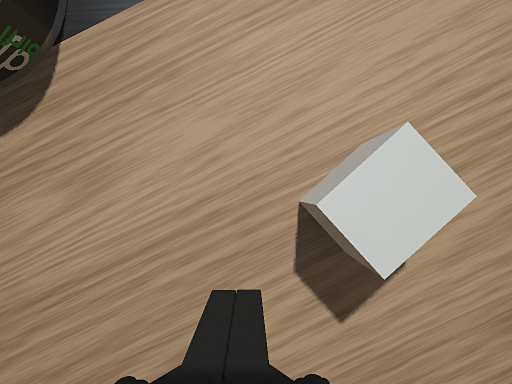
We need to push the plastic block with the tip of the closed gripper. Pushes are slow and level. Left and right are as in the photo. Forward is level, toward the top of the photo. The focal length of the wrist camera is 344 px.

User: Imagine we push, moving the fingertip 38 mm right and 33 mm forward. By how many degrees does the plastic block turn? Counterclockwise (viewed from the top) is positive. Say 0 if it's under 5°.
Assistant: 0

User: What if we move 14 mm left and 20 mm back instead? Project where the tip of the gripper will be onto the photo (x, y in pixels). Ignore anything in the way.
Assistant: (199, 363)

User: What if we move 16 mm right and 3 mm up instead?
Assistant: (279, 313)
